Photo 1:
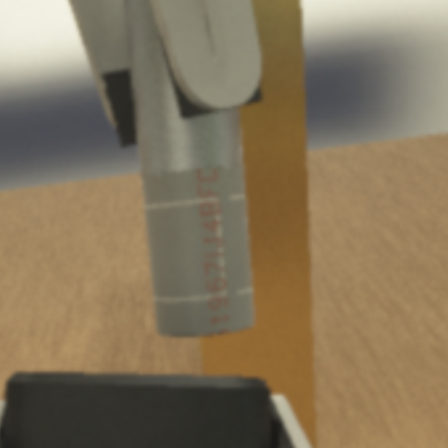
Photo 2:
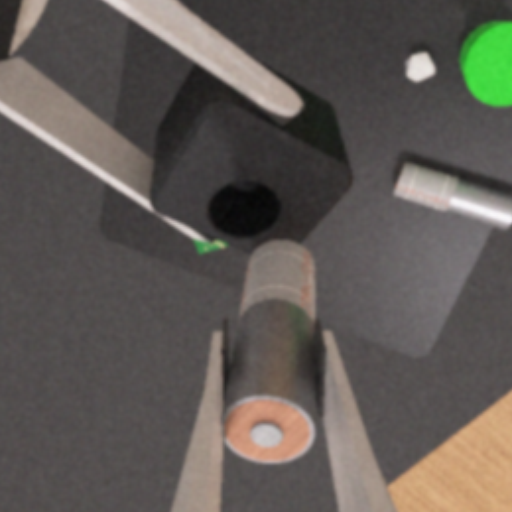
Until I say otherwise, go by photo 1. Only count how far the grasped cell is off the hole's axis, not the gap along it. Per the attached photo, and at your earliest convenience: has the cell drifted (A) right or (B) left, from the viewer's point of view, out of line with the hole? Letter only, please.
A
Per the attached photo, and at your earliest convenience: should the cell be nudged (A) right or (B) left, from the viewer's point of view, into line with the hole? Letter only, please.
B
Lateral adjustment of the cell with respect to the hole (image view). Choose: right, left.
Left
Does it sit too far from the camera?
Yes.
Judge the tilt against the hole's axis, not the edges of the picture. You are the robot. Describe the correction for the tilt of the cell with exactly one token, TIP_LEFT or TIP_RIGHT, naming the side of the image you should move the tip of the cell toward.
TIP_LEFT
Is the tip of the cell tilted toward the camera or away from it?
away
